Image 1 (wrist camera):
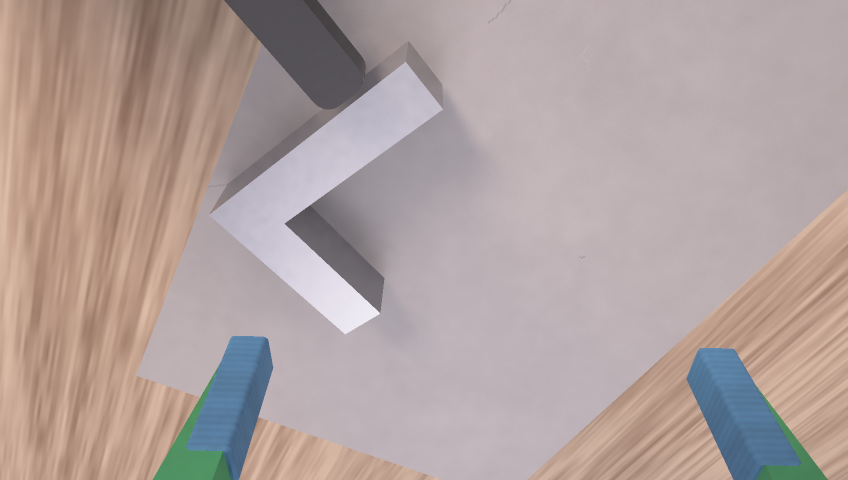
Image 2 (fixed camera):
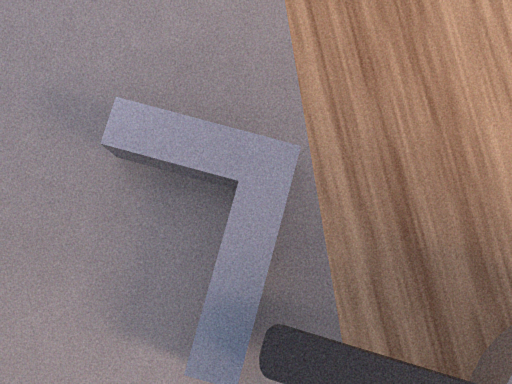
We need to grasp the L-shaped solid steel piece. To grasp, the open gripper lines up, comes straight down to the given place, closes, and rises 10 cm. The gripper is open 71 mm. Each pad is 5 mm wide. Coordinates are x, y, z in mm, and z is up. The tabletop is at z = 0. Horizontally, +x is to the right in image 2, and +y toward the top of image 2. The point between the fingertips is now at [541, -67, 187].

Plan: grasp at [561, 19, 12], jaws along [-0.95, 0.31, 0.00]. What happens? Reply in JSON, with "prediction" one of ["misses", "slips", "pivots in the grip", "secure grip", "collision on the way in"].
{"prediction": "secure grip"}
